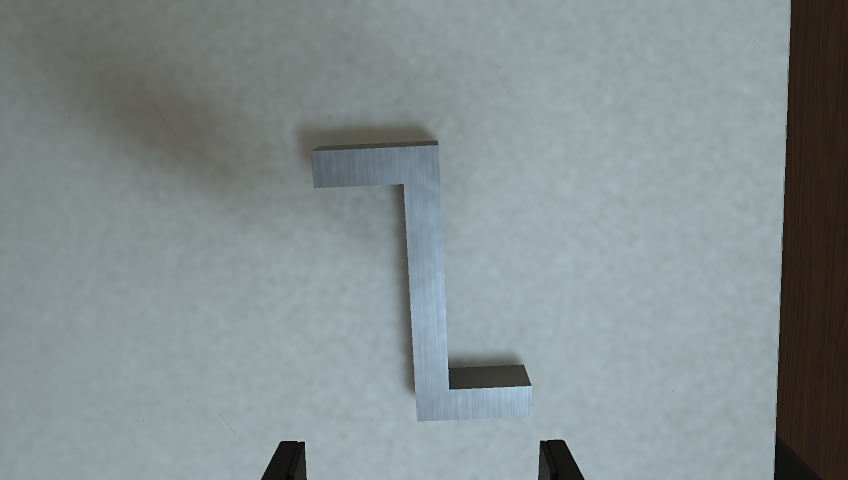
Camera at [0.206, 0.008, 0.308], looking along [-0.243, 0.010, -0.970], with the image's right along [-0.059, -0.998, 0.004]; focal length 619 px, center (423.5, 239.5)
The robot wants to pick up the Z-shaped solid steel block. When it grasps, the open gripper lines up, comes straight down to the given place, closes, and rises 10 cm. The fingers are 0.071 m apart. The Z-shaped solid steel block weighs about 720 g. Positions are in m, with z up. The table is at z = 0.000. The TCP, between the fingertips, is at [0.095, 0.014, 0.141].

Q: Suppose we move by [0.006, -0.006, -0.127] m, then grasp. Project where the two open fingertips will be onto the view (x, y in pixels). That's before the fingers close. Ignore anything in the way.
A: [361, 299] and [503, 299]

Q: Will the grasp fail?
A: No.

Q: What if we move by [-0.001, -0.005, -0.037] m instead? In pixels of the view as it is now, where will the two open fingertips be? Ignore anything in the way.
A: [339, 402] and [535, 401]

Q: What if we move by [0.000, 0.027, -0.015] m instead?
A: [232, 438] and [448, 437]

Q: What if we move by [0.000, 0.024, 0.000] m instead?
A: [227, 465] and [460, 464]

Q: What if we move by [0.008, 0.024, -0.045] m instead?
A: [260, 373] and [451, 373]

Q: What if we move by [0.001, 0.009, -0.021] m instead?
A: [291, 424] and [501, 423]

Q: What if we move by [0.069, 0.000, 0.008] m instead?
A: [273, 249] and [540, 248]

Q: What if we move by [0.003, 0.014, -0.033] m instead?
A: [282, 399] and [482, 398]
